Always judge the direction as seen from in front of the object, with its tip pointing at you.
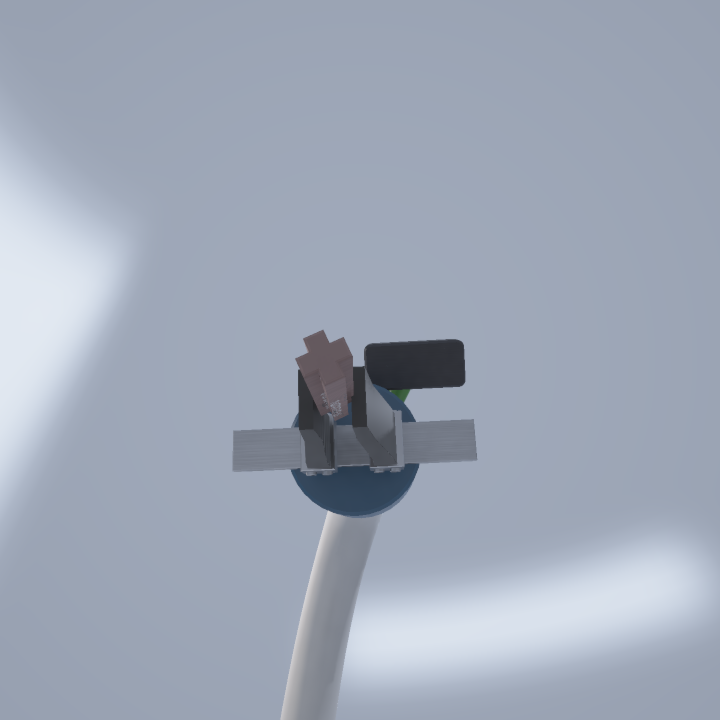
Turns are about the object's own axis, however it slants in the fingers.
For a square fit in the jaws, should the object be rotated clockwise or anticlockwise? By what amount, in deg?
22 degrees clockwise
